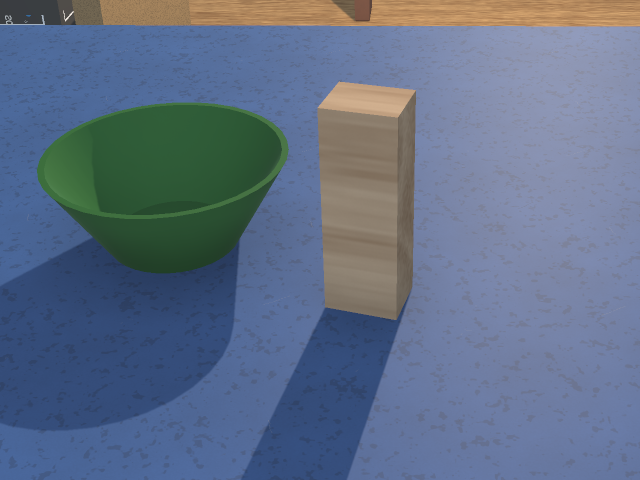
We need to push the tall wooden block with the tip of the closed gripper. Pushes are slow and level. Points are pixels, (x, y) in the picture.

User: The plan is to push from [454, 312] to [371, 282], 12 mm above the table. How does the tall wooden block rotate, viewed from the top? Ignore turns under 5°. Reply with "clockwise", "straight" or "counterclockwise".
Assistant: clockwise
